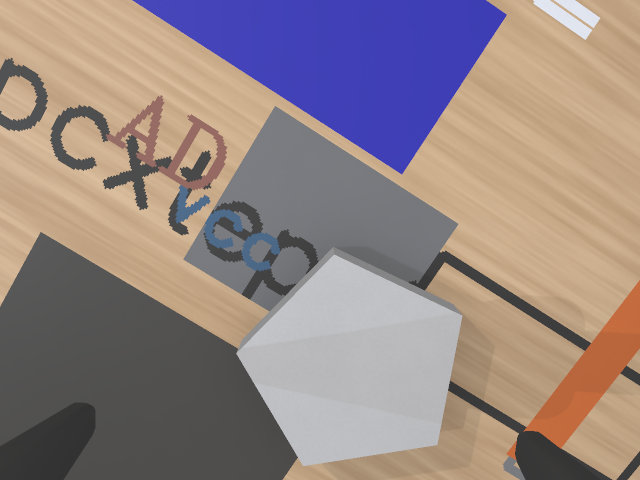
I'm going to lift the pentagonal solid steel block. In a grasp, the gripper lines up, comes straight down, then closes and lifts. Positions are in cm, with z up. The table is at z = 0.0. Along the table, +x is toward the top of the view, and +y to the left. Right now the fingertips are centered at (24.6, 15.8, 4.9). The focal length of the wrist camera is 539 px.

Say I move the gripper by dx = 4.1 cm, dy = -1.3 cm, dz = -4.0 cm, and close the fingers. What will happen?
It slips out as the fingers close.

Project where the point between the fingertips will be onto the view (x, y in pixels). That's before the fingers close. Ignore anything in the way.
(351, 245)

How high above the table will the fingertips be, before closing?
0.9 cm

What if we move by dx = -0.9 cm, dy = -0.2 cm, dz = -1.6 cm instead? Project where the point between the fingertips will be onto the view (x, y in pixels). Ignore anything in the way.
(314, 432)

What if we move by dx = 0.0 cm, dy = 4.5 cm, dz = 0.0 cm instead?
(133, 431)
